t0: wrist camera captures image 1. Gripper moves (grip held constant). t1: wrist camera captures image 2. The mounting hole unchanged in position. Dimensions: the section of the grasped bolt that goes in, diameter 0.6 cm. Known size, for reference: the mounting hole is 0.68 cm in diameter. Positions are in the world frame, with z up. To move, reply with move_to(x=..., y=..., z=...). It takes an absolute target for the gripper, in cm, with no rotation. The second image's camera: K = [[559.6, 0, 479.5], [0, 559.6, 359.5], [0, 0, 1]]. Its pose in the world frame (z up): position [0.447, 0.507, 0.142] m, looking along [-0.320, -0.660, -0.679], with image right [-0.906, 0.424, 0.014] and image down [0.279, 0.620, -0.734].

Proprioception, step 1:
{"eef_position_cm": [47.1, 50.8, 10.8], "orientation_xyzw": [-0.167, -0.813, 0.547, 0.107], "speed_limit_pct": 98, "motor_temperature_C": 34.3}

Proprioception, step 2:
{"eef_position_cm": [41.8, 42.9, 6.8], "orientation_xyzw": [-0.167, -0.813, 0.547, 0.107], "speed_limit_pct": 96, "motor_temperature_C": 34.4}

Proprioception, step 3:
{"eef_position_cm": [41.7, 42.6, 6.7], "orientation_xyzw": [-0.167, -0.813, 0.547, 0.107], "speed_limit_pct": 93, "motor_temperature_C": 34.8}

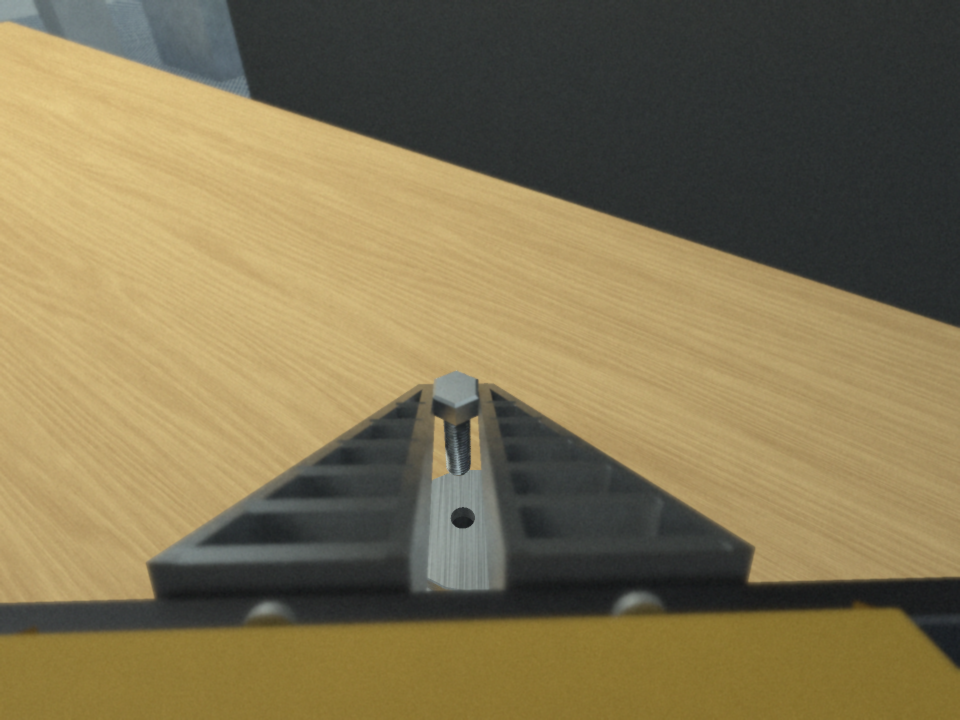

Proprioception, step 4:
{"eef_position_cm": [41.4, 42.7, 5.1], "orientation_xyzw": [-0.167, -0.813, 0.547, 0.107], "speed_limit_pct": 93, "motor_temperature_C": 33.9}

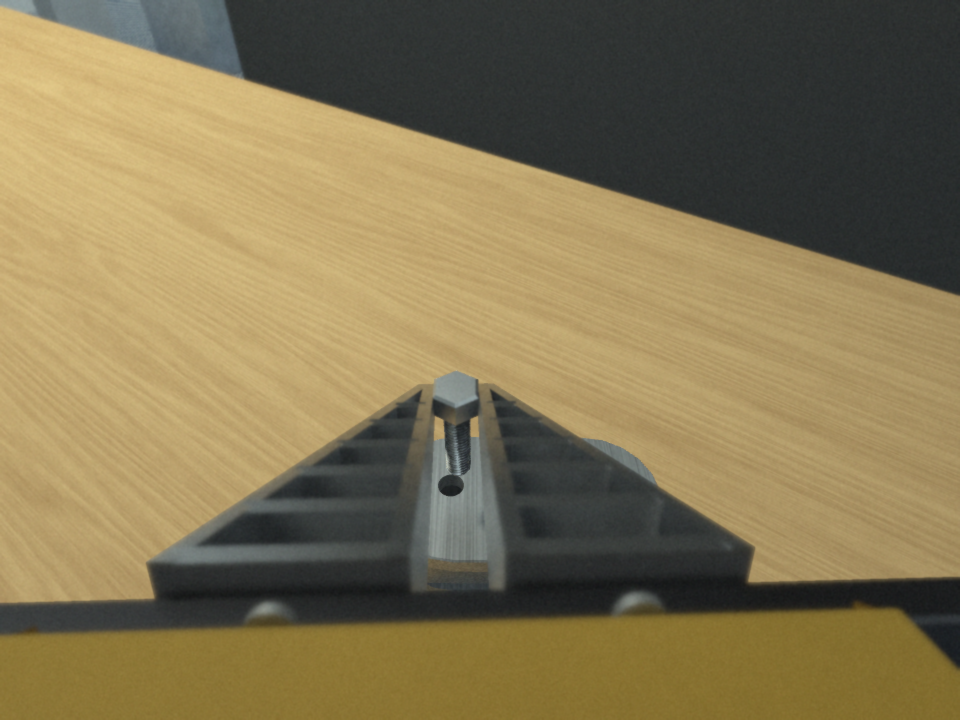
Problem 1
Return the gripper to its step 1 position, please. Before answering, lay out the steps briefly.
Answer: Now at [41.4, 42.7, 5.1]
Move by [5.7, 8.1, 5.7]
x: 41.4 + 5.7 = 47.1
y: 42.7 + 8.1 = 50.8
z: 5.1 + 5.7 = 10.8
Answer: move_to(x=47.1, y=50.8, z=10.8)
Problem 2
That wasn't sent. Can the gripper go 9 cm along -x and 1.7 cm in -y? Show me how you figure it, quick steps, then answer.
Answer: Now at [41.4, 42.7, 5.1]
Move by [-9.0, -1.7, 0.0]
x: 41.4 - 9.0 = 32.4
y: 42.7 - 1.7 = 41.0
z: 5.1 + 0.0 = 5.1
Answer: move_to(x=32.4, y=41.0, z=5.1)
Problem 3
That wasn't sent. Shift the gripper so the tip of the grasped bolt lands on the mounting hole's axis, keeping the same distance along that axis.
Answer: move_to(x=41.5, y=42.3, z=5.1)
